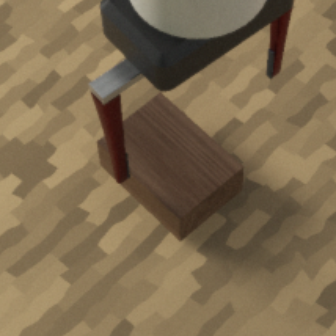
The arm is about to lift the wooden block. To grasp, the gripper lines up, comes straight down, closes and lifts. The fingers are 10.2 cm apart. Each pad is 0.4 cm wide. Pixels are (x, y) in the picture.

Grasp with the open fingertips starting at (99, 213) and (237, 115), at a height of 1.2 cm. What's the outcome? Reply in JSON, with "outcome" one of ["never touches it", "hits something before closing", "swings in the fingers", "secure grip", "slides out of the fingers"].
{"outcome": "secure grip"}
